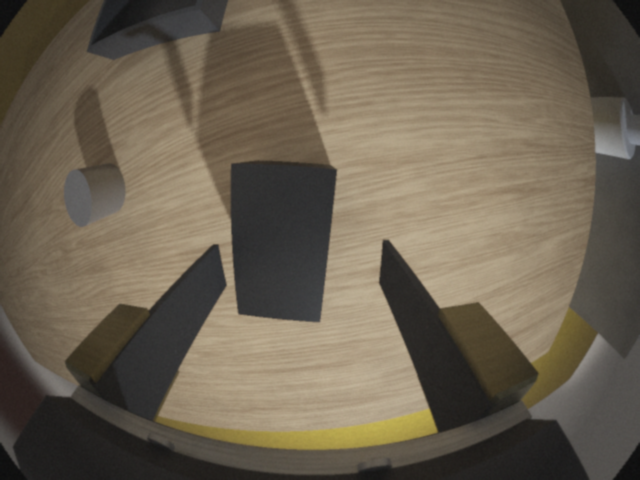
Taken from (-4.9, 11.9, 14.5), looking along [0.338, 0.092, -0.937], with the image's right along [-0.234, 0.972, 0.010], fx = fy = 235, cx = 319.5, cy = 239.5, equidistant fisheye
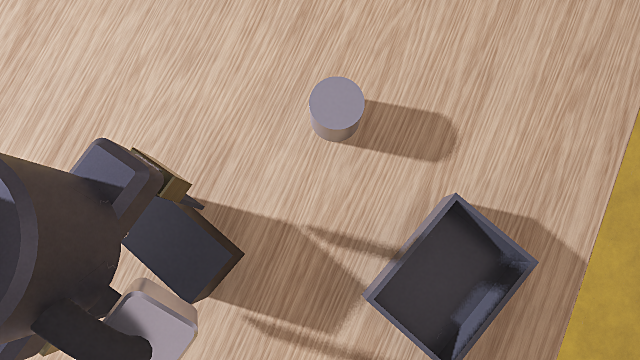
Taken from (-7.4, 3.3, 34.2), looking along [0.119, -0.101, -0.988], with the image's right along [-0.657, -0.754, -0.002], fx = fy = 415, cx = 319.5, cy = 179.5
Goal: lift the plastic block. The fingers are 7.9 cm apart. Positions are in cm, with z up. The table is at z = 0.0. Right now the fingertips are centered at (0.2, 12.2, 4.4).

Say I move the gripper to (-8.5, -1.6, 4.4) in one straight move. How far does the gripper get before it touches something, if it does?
About 3.4 cm
